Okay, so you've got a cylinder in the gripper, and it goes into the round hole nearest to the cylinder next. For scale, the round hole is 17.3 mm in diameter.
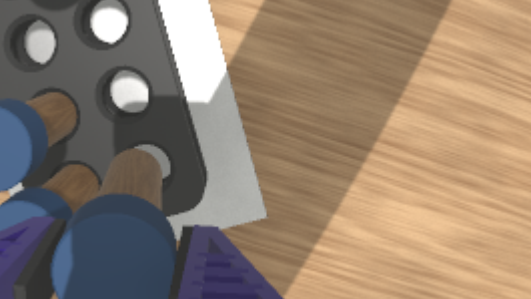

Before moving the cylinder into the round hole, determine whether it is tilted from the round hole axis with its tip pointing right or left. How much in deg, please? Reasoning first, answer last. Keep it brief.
Tip at (135, 174)
50 mm back along its center line: (125, 218)
If it were straight, that would be at (102, 220)
The difference has a component of 22.8 px right
At about 4.01 px/mm, that's 22.8 / 4.01 = 5.7 mm
Its rear end leans asin(5.7 / 50) = 7° that way, so its tip points left
Answer: 7 deg left
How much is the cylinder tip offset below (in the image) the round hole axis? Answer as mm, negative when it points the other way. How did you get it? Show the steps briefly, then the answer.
Tip at (135, 174), round hole at (145, 169)
Gap along the axis ≈ 30.9 mm
Pushed straight in, it lands at (148, 155)
Its miss has a component of 13.9 px up in the image
Scale that way ≈ 2.75 px/mm
Offset = 13.9 / 2.75 = 5.1 mm
Answer: -5.1
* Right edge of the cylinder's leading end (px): (157, 174)
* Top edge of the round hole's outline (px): (145, 145)
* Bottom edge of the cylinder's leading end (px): (135, 196)
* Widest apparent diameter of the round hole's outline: 48 px
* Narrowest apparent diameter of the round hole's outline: 46 px
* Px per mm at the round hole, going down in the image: 2.7
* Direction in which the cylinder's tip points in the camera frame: [-0.10, -0.22, 0.97]
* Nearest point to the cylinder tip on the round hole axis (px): (131, 190)
